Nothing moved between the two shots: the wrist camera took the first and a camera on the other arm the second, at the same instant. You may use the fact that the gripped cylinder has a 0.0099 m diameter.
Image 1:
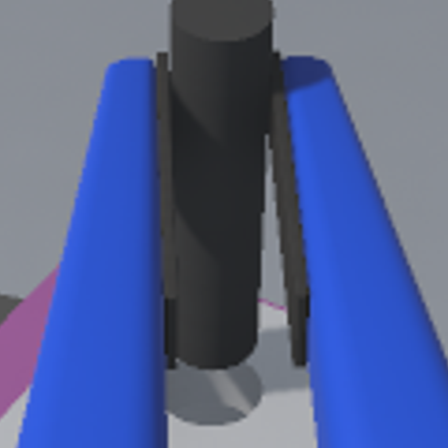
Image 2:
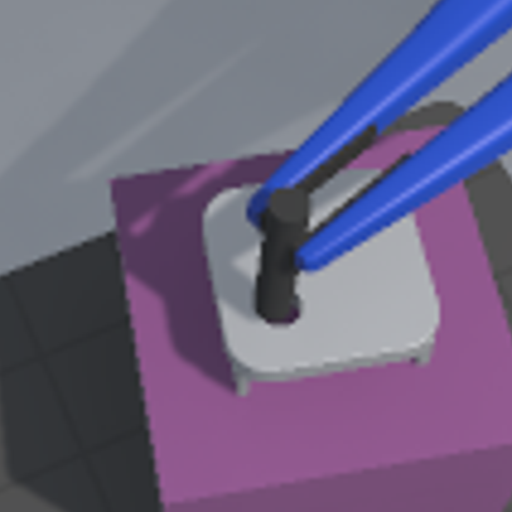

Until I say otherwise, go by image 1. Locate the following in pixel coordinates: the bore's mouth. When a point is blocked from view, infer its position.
(210, 388)
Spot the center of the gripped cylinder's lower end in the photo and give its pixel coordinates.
(211, 335)
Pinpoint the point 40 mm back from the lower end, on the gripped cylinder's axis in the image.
(220, 45)
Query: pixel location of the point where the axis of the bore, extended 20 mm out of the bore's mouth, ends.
(212, 241)
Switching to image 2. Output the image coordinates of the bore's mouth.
(280, 306)
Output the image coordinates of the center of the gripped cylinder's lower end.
(272, 304)
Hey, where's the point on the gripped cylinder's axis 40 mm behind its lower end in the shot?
(288, 215)
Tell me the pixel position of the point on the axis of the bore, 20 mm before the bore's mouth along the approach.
(283, 270)
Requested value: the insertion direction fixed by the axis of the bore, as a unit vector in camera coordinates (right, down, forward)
[0.02, 0.48, 0.88]
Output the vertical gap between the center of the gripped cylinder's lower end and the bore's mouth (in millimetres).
4.9 mm
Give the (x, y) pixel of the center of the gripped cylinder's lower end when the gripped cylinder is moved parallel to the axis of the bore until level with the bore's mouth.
(271, 313)
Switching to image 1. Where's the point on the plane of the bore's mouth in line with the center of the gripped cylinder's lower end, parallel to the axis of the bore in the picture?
(211, 370)
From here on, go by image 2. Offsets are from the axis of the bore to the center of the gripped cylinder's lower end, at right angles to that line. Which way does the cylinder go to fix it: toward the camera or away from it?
Away from the camera, 1.9 mm.
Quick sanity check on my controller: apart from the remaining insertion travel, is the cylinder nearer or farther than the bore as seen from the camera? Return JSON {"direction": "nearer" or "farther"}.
{"direction": "nearer"}
